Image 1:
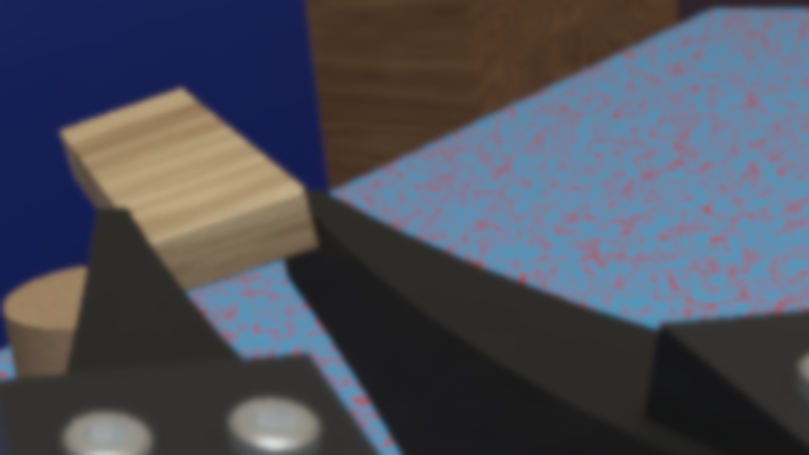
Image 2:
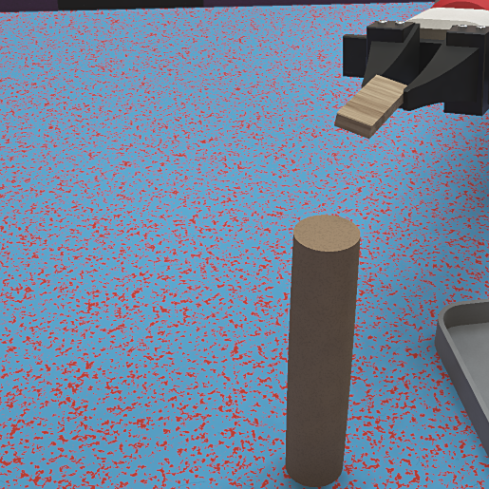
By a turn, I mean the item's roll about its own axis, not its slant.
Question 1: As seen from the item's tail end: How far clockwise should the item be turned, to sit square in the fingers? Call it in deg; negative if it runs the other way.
15

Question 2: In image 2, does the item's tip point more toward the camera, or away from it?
toward

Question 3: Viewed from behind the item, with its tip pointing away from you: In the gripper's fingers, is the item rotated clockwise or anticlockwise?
anticlockwise

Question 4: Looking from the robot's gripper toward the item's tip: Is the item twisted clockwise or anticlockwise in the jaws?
anticlockwise

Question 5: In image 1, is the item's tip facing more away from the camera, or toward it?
away
